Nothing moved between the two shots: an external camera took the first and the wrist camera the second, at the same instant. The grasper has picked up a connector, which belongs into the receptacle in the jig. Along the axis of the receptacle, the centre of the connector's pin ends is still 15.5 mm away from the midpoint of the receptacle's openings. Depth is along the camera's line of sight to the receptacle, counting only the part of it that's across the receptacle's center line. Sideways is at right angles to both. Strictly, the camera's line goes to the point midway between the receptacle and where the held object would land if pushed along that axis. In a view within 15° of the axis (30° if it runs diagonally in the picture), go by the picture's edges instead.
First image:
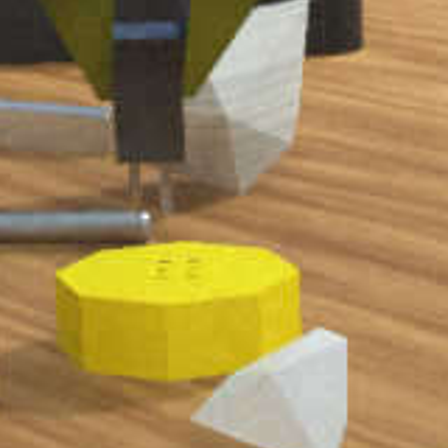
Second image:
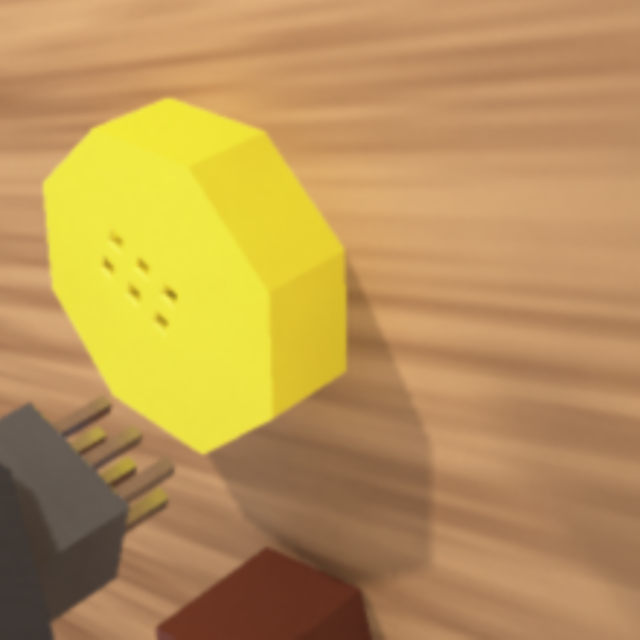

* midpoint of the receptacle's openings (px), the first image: (176, 268)

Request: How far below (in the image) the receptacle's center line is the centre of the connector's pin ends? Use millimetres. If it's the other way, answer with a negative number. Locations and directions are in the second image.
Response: 16

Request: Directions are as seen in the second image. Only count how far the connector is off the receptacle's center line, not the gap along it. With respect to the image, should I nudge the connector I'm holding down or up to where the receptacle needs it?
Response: up
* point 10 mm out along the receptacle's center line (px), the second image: (78, 311)
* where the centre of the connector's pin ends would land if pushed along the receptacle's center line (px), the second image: (229, 392)
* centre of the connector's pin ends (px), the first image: (151, 205)
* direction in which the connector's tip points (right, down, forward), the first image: [0.01, 0.96, 0.27]
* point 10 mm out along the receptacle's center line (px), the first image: (174, 213)
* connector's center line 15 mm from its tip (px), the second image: (31, 512)
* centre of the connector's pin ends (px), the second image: (134, 449)
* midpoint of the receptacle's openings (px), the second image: (137, 281)

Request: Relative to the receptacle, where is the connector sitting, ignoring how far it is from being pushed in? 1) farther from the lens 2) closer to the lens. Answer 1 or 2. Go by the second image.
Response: 2

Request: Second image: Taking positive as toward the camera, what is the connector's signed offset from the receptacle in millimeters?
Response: +5 mm
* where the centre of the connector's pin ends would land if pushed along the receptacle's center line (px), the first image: (154, 294)

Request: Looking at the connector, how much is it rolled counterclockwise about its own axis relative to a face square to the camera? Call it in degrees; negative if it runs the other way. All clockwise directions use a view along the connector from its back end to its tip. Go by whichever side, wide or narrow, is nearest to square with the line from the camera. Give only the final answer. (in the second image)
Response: 29
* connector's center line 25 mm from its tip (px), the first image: (145, 57)

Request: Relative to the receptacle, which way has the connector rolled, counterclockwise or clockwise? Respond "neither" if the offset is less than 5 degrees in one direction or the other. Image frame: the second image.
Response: counterclockwise

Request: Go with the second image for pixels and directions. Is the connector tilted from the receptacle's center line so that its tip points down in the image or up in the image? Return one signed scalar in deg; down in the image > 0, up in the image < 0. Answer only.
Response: 0
